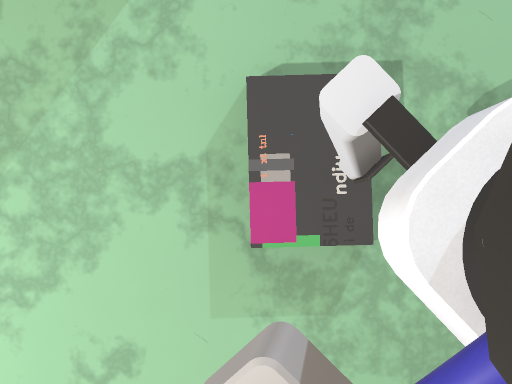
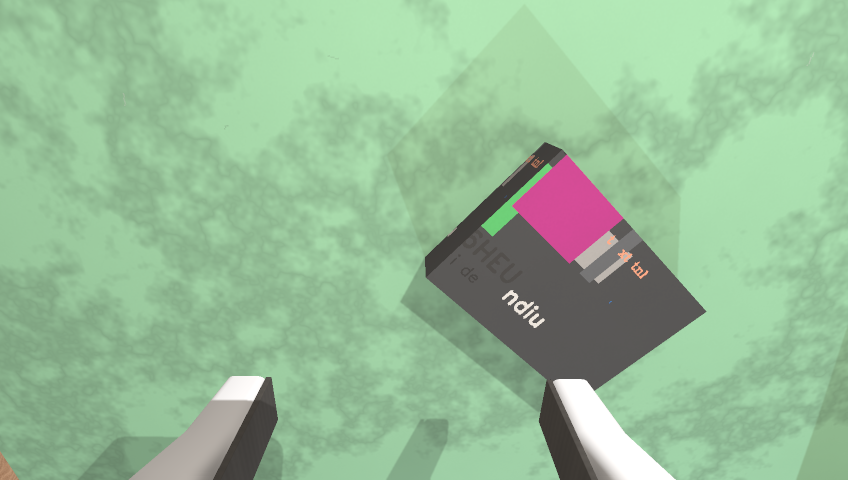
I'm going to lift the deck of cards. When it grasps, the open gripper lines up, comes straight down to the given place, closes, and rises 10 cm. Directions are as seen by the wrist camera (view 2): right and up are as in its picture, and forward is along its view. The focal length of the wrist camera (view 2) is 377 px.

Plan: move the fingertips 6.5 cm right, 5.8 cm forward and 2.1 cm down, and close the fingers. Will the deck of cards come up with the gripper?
No.

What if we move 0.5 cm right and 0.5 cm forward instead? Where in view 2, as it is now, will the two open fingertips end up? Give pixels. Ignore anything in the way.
(300, 390) and (553, 392)

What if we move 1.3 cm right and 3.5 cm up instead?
(325, 262) and (590, 267)
